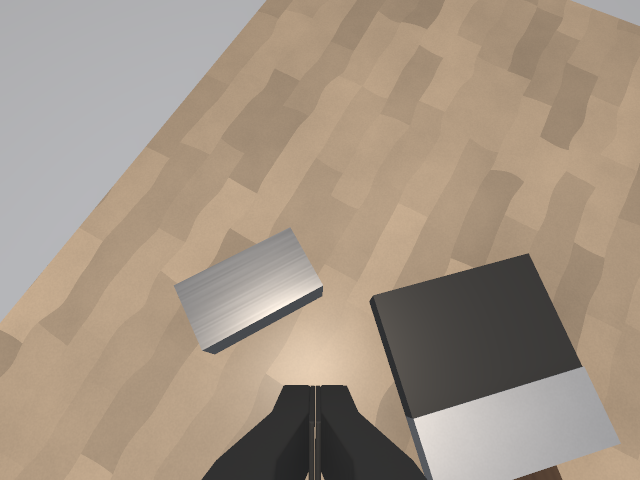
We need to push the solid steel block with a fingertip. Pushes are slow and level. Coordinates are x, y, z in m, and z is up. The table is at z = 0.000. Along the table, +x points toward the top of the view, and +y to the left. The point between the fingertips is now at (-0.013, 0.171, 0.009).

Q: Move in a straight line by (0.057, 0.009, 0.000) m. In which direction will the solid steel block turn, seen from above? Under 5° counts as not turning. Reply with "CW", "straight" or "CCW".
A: CCW
